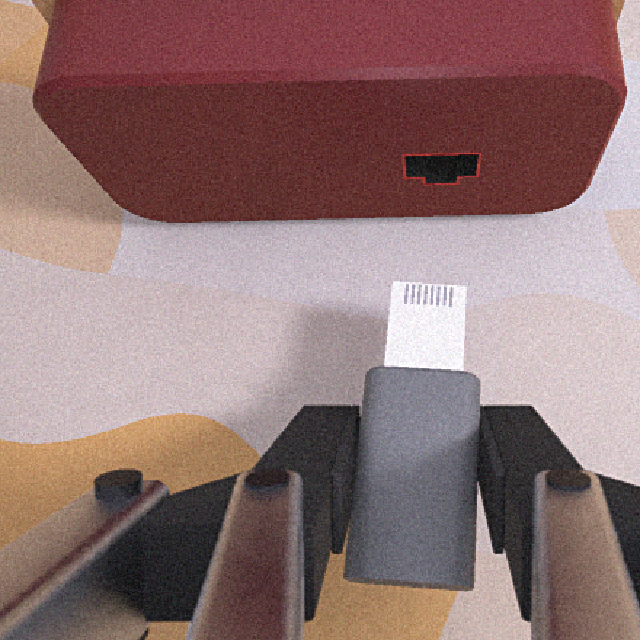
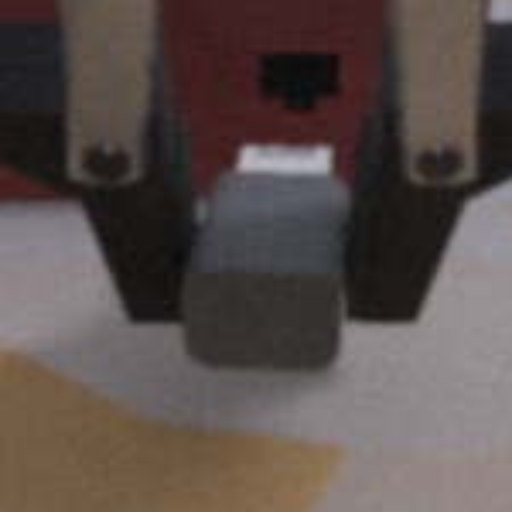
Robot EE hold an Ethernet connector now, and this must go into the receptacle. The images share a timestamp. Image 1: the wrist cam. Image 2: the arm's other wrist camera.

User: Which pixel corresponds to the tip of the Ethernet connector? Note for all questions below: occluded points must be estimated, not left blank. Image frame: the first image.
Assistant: [429, 291]

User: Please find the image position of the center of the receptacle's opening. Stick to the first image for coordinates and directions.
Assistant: [441, 166]

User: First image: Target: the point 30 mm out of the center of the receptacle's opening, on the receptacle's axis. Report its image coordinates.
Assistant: [448, 339]

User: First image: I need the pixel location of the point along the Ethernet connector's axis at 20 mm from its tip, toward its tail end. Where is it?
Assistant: [420, 412]

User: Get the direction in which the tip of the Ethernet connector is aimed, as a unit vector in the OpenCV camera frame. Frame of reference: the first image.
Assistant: [0.07, -0.88, 0.46]

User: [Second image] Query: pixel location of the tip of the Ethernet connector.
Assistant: [286, 171]

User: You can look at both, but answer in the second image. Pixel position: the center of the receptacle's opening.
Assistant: [300, 75]

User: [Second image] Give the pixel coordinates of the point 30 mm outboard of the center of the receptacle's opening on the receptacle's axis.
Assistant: [308, 171]

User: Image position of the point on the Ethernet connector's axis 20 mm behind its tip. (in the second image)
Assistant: [276, 232]

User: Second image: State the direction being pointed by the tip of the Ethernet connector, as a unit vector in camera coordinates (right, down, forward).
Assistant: [0.07, -0.63, 0.78]

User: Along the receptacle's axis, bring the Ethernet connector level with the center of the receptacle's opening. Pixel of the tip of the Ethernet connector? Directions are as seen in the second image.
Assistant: [282, 107]

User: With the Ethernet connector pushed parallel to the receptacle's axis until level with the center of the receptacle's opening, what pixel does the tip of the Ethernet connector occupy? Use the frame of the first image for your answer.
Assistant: [426, 180]

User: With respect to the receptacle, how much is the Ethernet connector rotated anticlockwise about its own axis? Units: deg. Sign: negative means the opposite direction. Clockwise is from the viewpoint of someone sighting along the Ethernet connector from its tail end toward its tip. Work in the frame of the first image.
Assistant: -1

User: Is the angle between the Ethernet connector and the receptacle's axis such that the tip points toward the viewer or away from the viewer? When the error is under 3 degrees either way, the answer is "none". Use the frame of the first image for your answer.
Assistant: Away

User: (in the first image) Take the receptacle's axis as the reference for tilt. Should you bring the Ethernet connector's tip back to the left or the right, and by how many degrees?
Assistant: The left, 5°

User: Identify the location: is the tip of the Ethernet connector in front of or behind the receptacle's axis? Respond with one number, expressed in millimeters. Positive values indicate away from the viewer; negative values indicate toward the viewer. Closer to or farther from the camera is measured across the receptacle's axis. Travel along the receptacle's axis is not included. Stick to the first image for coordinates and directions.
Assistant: +4.6

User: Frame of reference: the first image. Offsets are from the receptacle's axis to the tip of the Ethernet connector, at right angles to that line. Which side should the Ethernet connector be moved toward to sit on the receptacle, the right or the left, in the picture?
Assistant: right
